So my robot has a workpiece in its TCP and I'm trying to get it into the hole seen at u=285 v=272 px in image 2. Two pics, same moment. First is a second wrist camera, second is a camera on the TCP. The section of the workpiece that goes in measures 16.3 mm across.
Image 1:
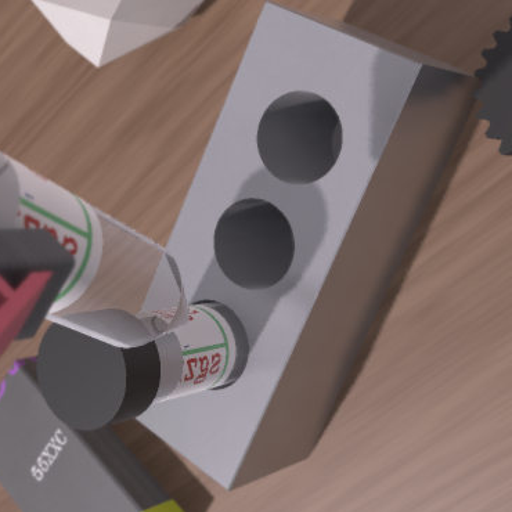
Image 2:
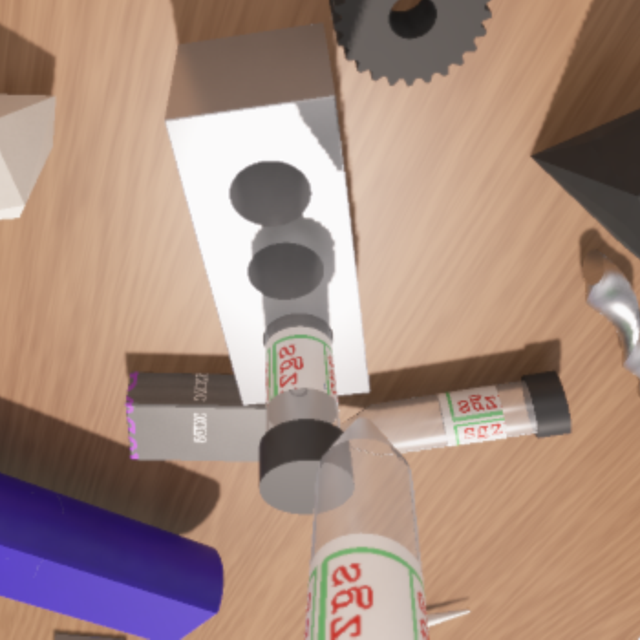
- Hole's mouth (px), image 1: [252, 243]
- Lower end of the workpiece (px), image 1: [178, 315]
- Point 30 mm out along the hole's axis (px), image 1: [165, 250]
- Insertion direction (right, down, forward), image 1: [0.65, 0.04, 0.76]
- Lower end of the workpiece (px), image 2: [363, 426]
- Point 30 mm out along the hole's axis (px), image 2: [289, 374]
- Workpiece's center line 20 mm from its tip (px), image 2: [364, 500]
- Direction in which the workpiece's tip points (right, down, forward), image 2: [0.12, -0.34, 0.93]
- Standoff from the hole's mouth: 40.9 mm
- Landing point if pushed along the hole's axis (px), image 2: [343, 277]
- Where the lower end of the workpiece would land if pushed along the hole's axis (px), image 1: [300, 295]
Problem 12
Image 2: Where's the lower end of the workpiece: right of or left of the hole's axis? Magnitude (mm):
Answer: 13.3 mm right
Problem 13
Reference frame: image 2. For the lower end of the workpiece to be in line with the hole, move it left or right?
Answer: Left
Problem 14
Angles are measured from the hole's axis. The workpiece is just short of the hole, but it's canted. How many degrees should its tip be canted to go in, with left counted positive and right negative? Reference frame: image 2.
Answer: +4.9°
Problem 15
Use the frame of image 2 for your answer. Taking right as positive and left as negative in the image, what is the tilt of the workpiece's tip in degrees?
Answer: 4.9°
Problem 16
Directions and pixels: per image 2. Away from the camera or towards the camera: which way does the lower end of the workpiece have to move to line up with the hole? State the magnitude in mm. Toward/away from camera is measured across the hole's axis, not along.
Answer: 3.3 mm towards
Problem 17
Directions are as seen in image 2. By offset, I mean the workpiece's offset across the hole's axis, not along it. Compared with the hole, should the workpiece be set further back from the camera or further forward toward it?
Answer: Further forward
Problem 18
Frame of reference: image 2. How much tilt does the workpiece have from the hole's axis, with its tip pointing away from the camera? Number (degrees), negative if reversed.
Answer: 18.3
